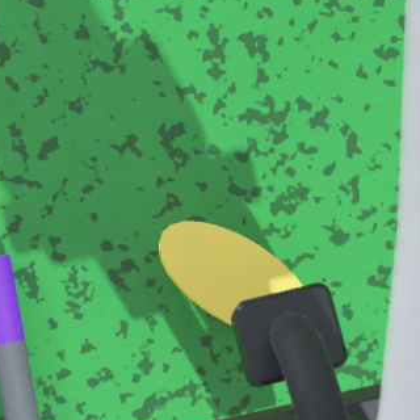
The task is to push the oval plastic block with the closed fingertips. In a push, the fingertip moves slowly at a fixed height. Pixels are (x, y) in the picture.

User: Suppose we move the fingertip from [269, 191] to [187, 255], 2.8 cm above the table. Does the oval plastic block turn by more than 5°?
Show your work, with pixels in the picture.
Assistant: In the picture, it goes mostly left.
The center of mass is at [233, 280].
The push's line passes above the center of mass.
Pushing left, above the center of mass, turns it counterclockwise.
Answer: Yes
